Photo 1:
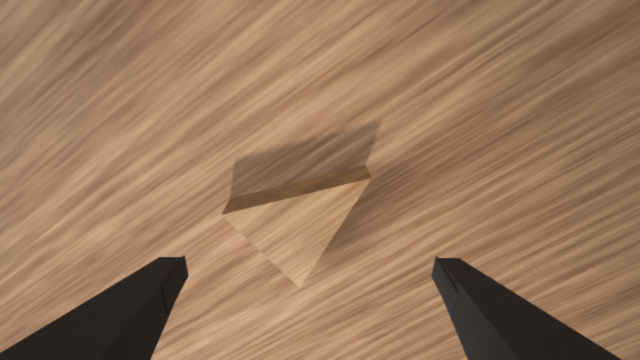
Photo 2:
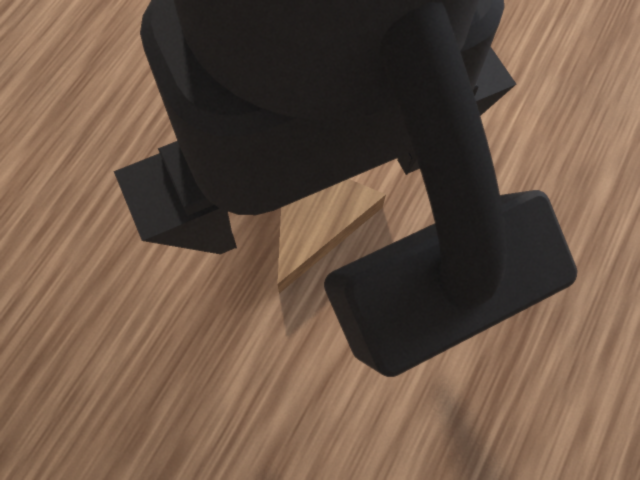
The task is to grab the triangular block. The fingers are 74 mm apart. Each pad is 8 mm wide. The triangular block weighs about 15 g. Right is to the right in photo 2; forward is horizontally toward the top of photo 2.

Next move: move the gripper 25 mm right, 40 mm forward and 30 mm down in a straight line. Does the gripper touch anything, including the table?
No
